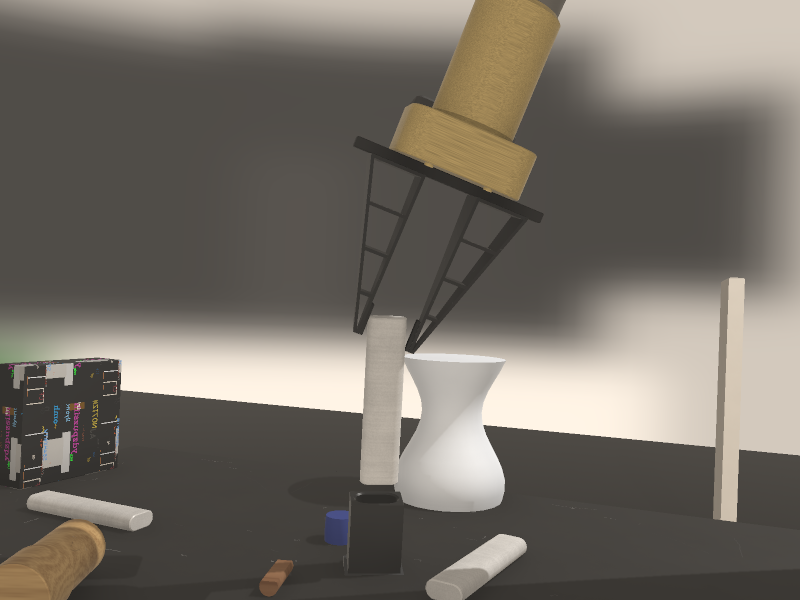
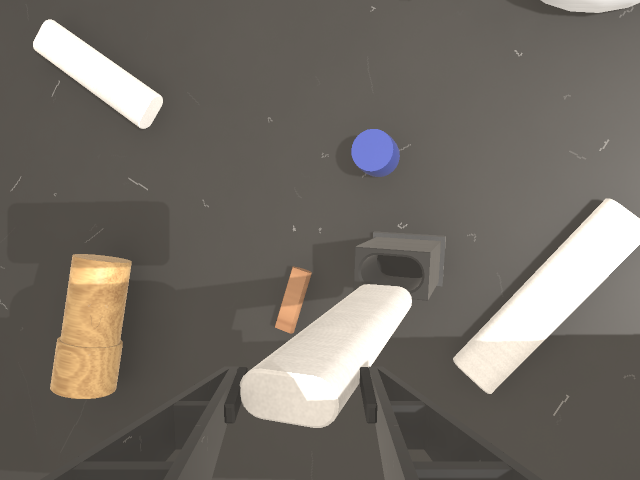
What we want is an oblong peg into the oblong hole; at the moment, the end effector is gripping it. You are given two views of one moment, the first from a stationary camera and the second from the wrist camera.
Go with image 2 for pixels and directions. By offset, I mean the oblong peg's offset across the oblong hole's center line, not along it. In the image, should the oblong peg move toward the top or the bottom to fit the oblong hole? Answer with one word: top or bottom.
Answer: top
